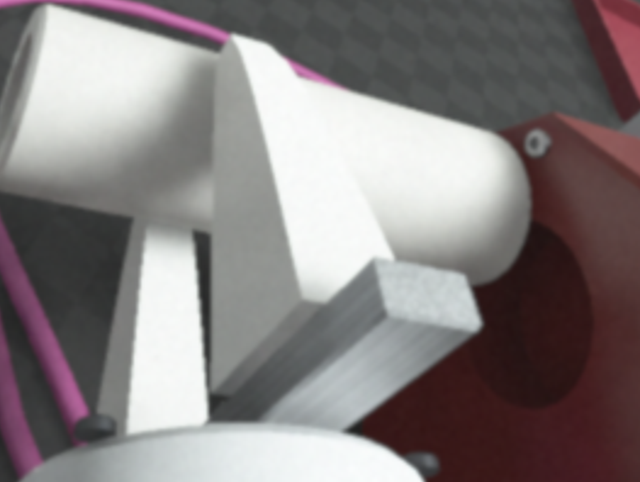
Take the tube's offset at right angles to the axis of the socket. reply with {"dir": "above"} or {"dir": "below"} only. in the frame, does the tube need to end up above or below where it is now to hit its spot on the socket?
{"dir": "below"}
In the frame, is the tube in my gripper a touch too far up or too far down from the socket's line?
up
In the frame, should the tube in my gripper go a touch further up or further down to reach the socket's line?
down
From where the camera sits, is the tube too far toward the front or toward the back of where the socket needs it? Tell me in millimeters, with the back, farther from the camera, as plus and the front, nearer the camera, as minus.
+14.6 mm
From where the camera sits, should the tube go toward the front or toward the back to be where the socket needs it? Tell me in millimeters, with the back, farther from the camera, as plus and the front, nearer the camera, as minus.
-14.6 mm
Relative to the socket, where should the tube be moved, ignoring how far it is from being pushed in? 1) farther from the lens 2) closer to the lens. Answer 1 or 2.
2
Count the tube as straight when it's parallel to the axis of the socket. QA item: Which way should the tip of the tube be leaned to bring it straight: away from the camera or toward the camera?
The tip should be leaned 2° toward the camera.
